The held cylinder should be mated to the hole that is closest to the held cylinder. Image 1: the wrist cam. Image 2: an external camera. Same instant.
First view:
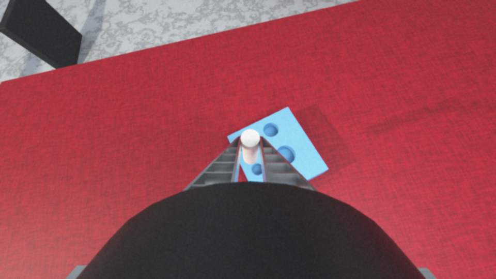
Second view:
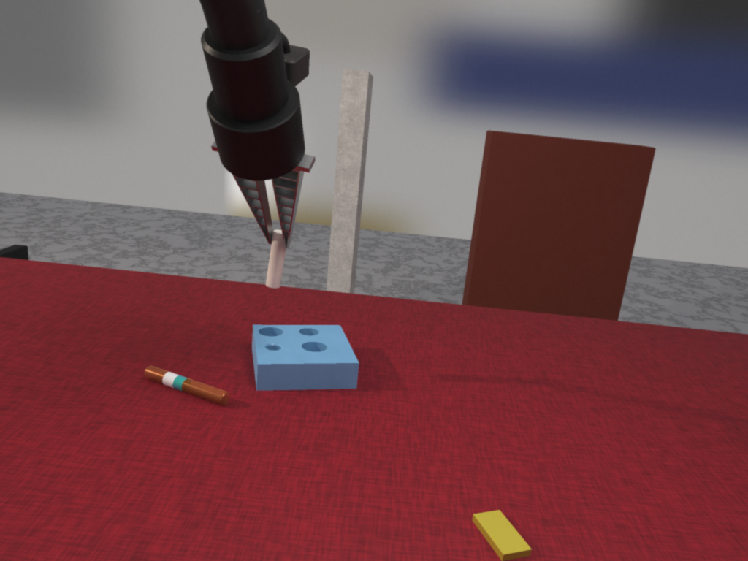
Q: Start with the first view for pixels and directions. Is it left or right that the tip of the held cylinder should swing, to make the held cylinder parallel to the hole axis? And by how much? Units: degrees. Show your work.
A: Tip at (250, 157)
50 mm back along its center line: (250, 141)
If it were straight, that would be at (244, 141)
The difference has a component of 5.7 px right
At about 1.18 px/mm, that's 5.7 / 1.18 = 4.8 mm
Its back end leans asin(4.8 / 50) = 6° that way, so its tip points left
=> right, 6°
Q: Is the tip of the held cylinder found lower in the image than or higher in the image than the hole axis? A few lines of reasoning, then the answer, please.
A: Tip at (250, 157), hole at (257, 168)
Gap along the axis ≈ 69.9 mm
Pushed straight in, it lands at (255, 170)
Its miss has a component of 1.8 px down in the image
Scale that way ≈ 0.7 px/mm
Offset = 1.8 / 0.7 = 2.6 mm
=> lower
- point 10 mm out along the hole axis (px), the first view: (257, 167)
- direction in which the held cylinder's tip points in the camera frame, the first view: [0.01, 0.35, 0.94]
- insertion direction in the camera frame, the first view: [0.11, 0.35, 0.93]
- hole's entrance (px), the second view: (273, 346)
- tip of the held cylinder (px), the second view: (272, 285)
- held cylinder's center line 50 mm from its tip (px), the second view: (279, 240)
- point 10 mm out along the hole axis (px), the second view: (274, 338)
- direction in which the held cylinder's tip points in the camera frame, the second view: [-0.19, 0.94, 0.29]
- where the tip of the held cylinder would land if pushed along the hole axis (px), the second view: (269, 347)
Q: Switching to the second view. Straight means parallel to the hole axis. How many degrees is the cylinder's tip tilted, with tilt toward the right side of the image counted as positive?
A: -5°
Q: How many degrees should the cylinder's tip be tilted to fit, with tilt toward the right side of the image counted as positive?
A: 5°
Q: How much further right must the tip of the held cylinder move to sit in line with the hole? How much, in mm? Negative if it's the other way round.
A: 4.2
